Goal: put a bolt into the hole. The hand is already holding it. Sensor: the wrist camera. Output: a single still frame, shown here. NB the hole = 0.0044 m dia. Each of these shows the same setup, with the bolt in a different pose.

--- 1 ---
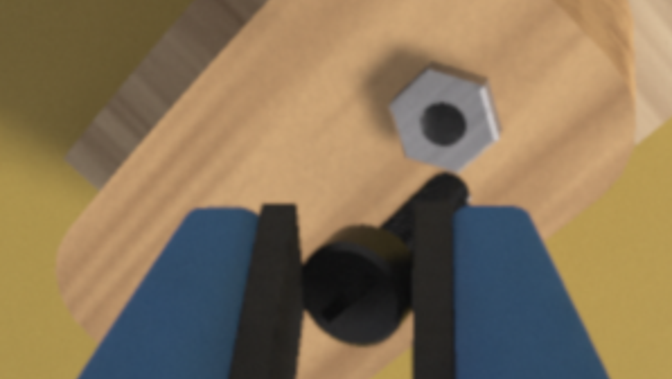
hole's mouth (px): (443, 124)
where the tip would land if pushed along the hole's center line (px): (469, 134)
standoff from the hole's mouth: 13 mm

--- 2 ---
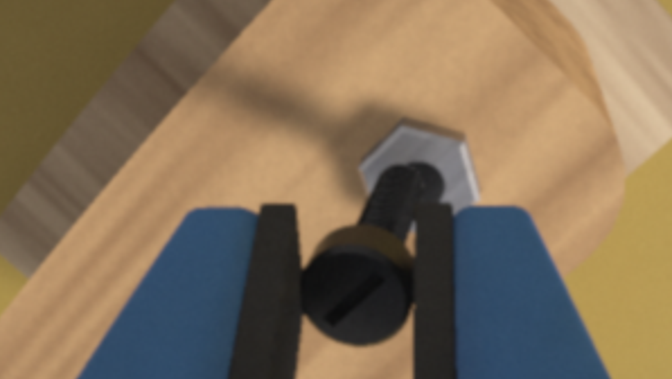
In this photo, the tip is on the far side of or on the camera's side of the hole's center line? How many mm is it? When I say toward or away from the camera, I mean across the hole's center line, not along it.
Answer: camera's side, 1 mm
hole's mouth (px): (418, 185)
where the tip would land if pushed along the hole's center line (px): (403, 174)
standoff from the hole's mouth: 2 mm

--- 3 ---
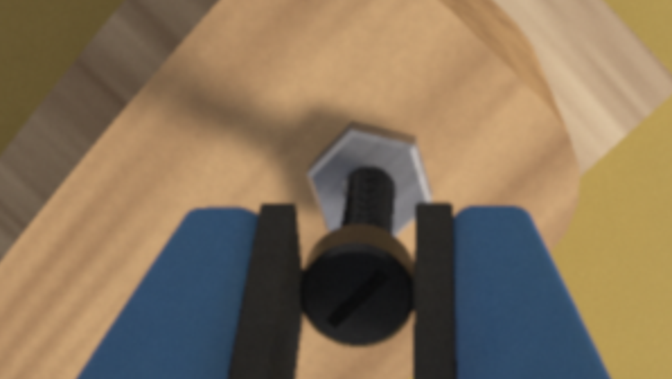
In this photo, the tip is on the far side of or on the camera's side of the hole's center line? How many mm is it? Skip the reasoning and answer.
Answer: 0 mm
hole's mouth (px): (369, 190)
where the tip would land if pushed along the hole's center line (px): (371, 190)
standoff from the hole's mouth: 0 mm

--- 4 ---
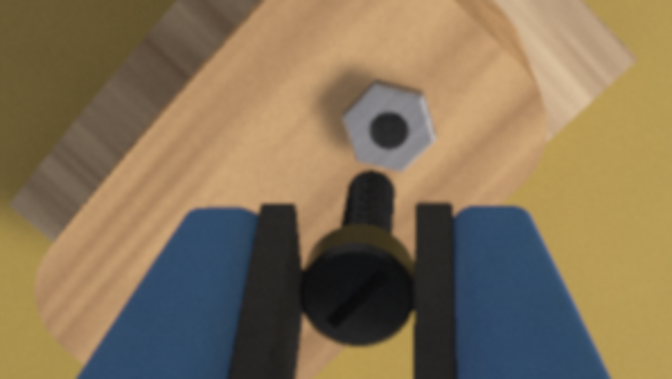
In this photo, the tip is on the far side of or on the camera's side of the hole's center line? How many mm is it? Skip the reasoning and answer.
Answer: camera's side, 4 mm
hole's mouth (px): (389, 130)
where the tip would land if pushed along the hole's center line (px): (385, 94)
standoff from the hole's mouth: 30 mm

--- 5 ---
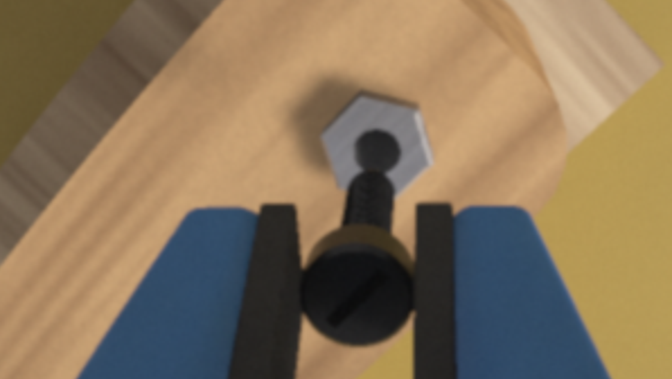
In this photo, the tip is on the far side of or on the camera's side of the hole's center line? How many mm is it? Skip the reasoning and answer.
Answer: 0 mm
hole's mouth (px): (376, 151)
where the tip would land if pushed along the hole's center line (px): (376, 151)
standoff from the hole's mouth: 10 mm
